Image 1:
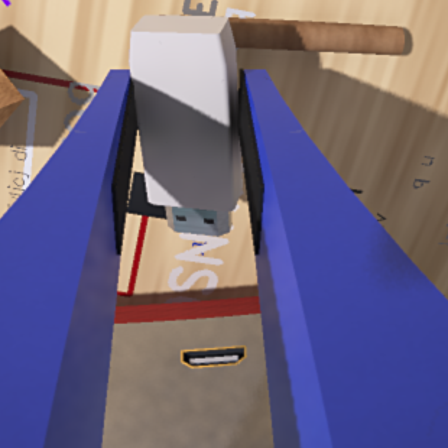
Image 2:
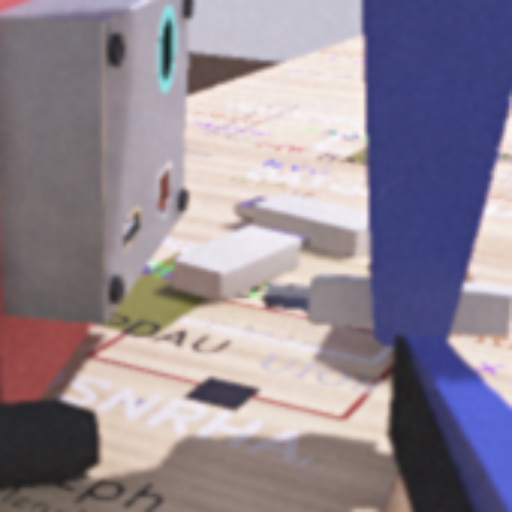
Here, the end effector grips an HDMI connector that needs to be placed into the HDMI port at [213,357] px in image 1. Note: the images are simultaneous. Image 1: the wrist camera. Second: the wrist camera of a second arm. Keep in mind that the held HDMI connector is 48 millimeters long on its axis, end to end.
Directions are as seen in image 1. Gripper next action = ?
Roll the HDMI connector 15° counterclockwise, as seen from its back end. Shift the HDMI connector 12 mm closer to the camera. Then slide it straight in.
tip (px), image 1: (199, 228)
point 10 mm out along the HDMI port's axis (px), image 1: (210, 328)
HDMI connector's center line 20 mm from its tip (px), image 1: (191, 152)
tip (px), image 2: (269, 294)
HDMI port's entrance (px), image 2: (131, 227)
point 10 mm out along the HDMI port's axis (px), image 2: (179, 231)
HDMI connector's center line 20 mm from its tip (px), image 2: (367, 301)
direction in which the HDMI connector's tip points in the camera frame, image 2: [-0.97, -0.09, 0.20]
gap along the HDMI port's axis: 29 mm
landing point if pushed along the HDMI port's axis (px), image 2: (132, 281)
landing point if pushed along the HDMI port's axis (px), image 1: (210, 321)
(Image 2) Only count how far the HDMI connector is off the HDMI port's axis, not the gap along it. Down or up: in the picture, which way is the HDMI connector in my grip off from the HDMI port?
down
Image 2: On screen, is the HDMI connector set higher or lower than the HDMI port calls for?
lower
